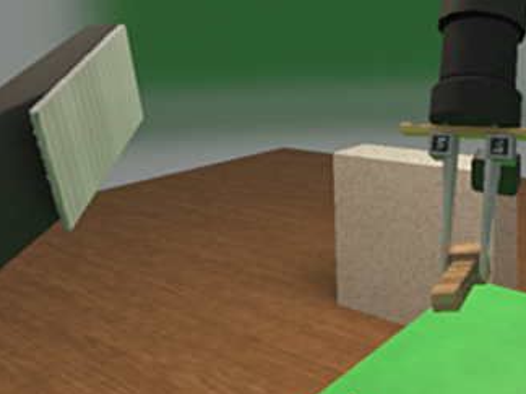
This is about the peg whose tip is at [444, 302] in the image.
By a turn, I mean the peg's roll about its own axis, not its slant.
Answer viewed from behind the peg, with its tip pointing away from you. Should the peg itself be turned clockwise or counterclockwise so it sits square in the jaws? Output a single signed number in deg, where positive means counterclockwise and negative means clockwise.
11
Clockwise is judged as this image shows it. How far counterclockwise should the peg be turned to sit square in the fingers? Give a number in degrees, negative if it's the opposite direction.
-11
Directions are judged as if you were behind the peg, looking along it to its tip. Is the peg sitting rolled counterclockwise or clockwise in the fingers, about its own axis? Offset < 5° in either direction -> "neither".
Clockwise
